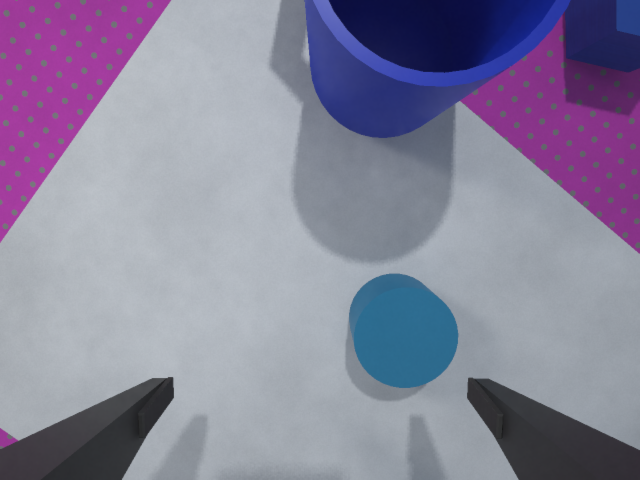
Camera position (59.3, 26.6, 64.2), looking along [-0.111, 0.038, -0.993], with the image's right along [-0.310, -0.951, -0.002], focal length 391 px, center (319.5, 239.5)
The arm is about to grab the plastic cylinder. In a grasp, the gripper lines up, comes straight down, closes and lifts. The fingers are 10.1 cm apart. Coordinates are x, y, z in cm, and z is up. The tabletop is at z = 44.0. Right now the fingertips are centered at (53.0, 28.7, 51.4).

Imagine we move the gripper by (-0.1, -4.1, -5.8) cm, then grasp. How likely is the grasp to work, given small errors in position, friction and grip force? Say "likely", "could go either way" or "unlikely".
likely

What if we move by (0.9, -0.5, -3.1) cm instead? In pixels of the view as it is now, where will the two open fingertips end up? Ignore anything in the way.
(205, 328) and (445, 328)

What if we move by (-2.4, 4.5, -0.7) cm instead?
(91, 470) and (360, 470)

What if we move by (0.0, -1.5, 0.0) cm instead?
(215, 374) and (509, 374)

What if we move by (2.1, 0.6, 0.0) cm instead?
(135, 335) and (432, 336)

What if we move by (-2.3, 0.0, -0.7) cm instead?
(202, 433) and (476, 433)
